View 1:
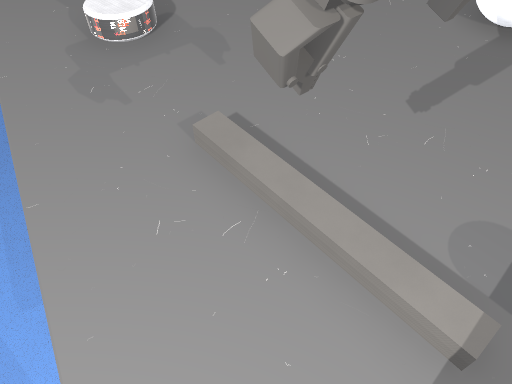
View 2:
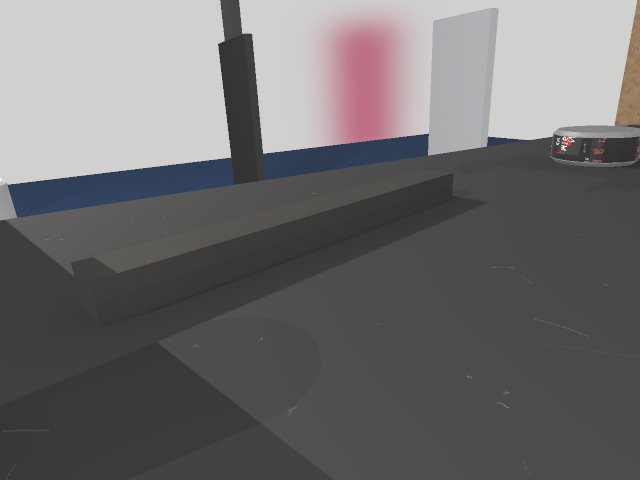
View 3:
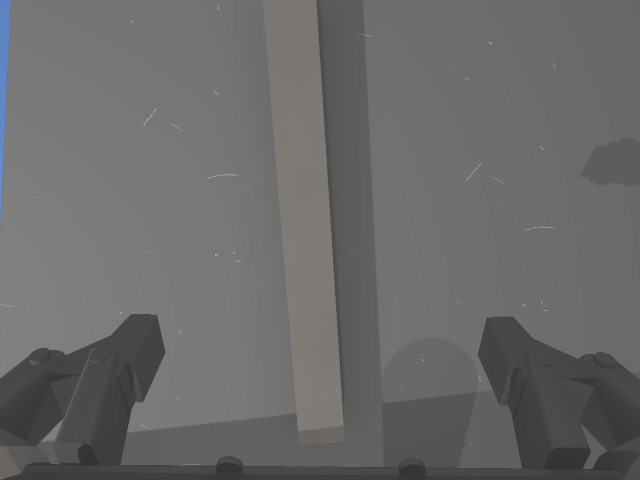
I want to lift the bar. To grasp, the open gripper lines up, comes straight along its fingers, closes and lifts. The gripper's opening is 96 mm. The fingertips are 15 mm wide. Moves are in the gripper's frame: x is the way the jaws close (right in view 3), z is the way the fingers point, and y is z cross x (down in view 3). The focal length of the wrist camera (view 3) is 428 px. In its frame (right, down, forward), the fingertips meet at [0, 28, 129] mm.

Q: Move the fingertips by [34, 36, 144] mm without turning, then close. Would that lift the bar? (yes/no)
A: no

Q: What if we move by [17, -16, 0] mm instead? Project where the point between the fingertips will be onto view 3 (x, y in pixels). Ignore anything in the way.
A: [381, 290]

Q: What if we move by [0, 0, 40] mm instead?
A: [321, 263]
